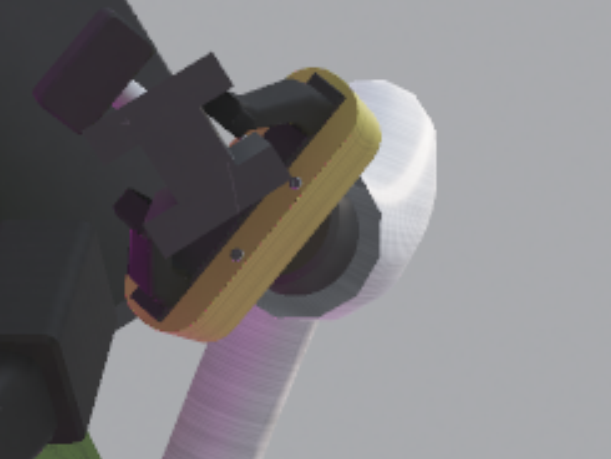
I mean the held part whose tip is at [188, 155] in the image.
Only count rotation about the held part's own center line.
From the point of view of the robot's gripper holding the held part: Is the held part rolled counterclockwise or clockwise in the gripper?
counterclockwise

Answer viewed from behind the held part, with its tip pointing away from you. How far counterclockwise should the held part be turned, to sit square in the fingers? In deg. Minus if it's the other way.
-18

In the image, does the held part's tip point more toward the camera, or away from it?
toward

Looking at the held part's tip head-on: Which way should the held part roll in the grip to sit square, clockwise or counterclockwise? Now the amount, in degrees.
18° counterclockwise

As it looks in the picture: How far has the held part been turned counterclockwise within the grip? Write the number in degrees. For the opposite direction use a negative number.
-18
